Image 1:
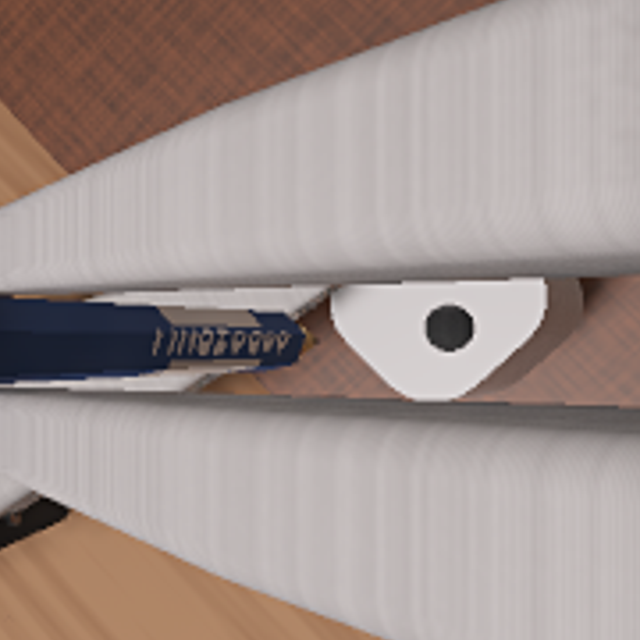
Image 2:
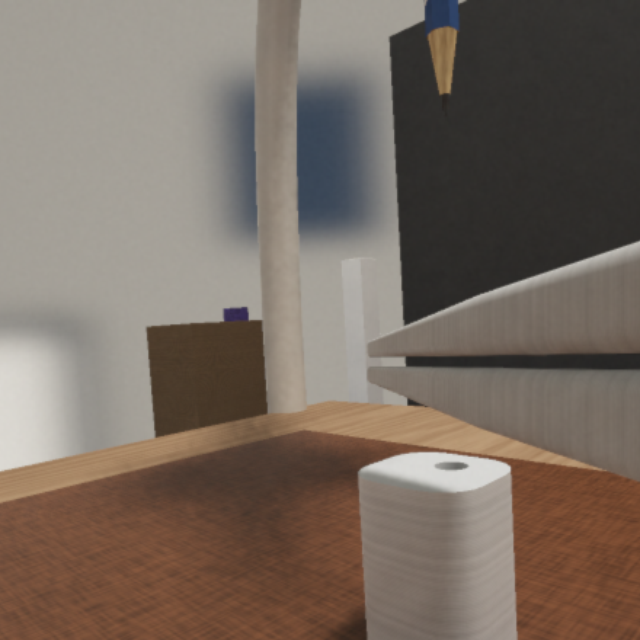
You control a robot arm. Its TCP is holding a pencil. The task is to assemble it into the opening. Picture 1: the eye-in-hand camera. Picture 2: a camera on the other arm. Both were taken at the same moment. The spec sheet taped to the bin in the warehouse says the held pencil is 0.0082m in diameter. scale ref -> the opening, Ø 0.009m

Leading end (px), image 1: (316, 341)
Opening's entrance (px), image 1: (449, 328)
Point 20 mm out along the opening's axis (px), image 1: (425, 327)
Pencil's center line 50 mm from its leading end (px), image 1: (197, 341)
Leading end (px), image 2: (445, 114)
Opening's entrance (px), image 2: (451, 465)
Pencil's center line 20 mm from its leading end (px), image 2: (442, 32)
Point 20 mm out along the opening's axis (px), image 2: (447, 390)
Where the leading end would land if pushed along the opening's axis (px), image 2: (461, 465)
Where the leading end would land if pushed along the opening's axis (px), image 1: (447, 341)

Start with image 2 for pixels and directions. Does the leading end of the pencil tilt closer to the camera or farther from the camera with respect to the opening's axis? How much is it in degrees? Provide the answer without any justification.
0°

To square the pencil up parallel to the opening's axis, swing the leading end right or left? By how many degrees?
0°
